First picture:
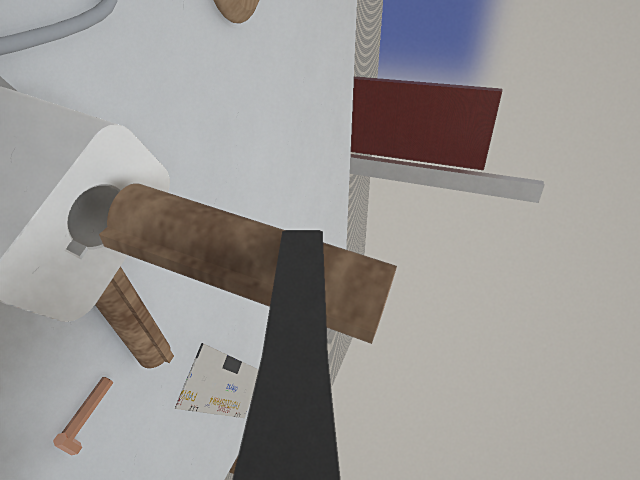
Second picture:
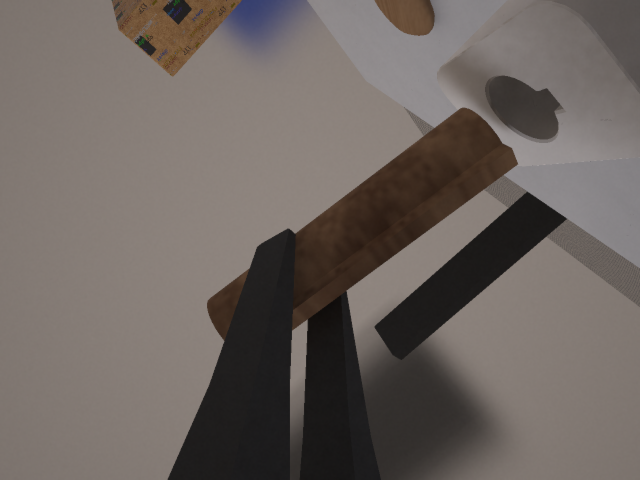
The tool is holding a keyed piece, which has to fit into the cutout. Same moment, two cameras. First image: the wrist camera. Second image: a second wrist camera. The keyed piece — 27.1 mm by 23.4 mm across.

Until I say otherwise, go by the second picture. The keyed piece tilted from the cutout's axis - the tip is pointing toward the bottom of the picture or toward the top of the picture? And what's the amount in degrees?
8° down

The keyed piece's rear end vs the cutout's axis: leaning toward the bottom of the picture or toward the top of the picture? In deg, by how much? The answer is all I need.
8° up

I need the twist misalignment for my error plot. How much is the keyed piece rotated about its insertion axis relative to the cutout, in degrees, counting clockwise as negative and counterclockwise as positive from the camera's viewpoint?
-24°

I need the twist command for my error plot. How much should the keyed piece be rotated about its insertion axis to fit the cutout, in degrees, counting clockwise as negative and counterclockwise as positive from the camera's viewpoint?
24°

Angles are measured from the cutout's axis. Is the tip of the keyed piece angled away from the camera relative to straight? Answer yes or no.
no

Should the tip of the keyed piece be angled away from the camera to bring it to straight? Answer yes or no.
yes

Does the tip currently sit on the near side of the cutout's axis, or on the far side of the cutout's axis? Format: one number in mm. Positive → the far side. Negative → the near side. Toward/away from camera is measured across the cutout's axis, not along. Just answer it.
5.6

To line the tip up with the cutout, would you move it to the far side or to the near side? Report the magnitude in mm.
5.6 mm to the near side
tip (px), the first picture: (130, 213)
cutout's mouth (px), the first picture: (99, 217)
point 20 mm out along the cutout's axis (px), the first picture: (138, 234)
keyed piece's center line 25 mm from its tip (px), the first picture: (189, 233)
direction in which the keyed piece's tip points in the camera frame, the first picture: [-0.93, -0.30, 0.21]
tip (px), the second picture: (482, 139)
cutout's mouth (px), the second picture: (520, 110)
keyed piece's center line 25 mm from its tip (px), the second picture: (415, 189)
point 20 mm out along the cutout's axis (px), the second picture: (471, 158)
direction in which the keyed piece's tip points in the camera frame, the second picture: [0.80, -0.60, -0.08]
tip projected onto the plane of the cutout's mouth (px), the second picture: (509, 113)
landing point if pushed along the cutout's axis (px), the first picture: (109, 204)
